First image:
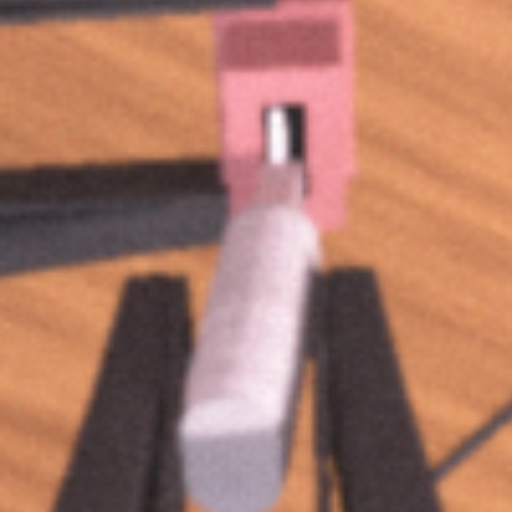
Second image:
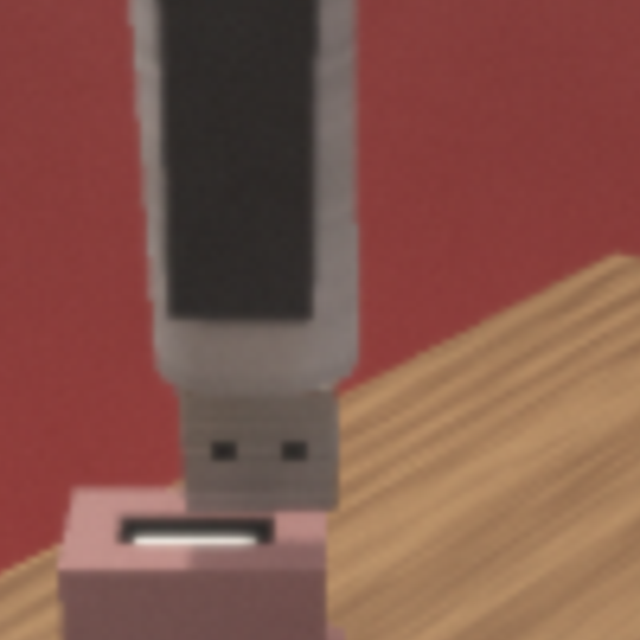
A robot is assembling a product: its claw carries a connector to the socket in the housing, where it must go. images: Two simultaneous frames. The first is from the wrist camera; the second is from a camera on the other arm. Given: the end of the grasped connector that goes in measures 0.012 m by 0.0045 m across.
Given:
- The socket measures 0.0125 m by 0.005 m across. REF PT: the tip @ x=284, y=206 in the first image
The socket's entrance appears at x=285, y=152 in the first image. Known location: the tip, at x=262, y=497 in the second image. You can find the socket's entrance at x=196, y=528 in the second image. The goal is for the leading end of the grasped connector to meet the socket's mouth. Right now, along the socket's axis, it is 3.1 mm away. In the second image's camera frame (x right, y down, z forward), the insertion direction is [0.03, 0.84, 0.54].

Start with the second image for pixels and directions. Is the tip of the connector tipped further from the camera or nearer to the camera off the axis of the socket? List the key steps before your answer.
If it were straight, the connector would be seen about 62° from end-on
It's seen about 56° from end-on
Its rear end leans 62 - 56 = 6° nearer to the camera, so its tip points further from the camera
Answer: Further

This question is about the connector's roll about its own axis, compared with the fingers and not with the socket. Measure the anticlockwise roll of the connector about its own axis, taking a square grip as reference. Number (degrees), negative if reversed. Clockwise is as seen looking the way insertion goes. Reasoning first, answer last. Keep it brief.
Across its tip, its midline runs from x=186, y=497 to x=338, y=496
Square in the fingers, that would run from x=186, y=497 to x=338, y=496
So it's rolled about 0°
Answer: 0

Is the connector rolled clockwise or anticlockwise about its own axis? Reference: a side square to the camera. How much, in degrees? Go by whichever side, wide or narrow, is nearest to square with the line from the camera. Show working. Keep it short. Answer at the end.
Across its tip, its midline runs from x=186, y=497 to x=338, y=496
Square to the camera, that would run from x=186, y=500 to x=338, y=493
So it's rolled about 3° clockwise
Answer: Clockwise, 3°

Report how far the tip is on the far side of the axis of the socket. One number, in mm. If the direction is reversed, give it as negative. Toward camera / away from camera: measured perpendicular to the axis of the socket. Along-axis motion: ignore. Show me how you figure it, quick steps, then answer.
The second image: tip at x=262, y=497, socket at x=196, y=528
The first image: tip at x=284, y=206, socket at x=285, y=152
Let g be the gap along the axis, d the offset away from the second image's camera, and s the offset to the right in the second image
s ≈ 5.3 mm
In the second image it looks 2.3 mm out along the axis: 0.88 g + 0.47 d - 0.01 s = 2.3
In the first image it looks -0.2 mm across the axis (right is positive): 1.0 d + 0.09 s = -0.2
Solving: g = 3.0 mm, d = -0.7 mm
Answer: -0.7

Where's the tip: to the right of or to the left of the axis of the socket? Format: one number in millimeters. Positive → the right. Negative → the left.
5.3

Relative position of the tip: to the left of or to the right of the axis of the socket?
Right

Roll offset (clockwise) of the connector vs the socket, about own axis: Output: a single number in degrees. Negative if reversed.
0

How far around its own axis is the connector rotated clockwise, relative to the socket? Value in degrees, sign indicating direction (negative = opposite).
0
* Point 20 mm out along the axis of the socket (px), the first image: x=286, y=245
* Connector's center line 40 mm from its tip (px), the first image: x=241, y=412
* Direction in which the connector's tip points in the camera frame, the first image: [0.14, -0.56, 0.81]
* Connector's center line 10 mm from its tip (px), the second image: x=257, y=387
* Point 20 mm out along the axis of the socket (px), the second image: x=188, y=293
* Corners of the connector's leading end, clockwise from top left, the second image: x=187, y=482, x=338, y=480, x=338, y=512, x=184, y=513
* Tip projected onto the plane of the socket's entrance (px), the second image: x=262, y=531
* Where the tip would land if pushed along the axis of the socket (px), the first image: x=284, y=193

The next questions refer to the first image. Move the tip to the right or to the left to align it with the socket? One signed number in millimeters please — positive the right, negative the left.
0.2
